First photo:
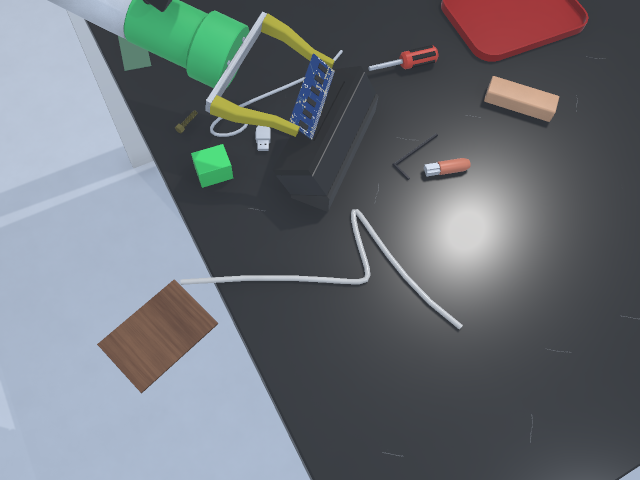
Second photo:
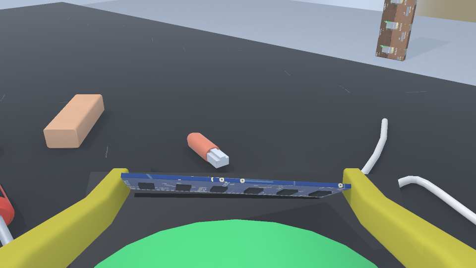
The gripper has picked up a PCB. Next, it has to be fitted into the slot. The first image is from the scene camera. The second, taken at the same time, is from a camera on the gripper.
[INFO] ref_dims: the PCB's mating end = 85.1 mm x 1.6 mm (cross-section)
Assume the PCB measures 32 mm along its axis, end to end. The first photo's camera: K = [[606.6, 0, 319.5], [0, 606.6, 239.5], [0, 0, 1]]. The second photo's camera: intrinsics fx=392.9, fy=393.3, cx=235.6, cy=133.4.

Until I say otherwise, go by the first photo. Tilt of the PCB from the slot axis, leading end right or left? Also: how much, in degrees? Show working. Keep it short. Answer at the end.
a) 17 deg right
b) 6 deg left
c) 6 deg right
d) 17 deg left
Leading end at (323, 104)
30 mm back along its center line: (302, 88)
If it were straight, that would be at (309, 83)
The difference has a component of 9.0 px left
At about 1.0 px/mm, that's 9.0 / 1.0 = 9.0 mm
Its rear end leans asin(9.0 / 30) = 17° that way, so its leading end points right
So: a
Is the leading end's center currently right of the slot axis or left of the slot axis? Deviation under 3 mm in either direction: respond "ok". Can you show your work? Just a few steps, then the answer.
Leading end at (323, 104), slot at (329, 110)
Gap along the axis ≈ 9.6 mm
Pushed straight in, it lands at (327, 111)
Its miss has a component of 2.1 px left
Scale that way ≈ 0.96 px/mm
Offset = 2.1 / 0.96 = 2.2 mm
So: ok
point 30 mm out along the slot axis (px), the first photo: (316, 89)
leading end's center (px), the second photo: (229, 191)
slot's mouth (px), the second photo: (226, 196)
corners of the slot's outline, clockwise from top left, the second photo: (138, 193), (316, 194), (316, 199), (137, 197)
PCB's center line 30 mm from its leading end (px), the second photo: (241, 181)
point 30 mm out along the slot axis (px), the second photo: (225, 167)
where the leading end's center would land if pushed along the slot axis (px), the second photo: (229, 199)
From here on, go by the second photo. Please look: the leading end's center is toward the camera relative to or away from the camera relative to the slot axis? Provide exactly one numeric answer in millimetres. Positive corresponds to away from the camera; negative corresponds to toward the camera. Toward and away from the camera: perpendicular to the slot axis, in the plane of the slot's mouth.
-1.9
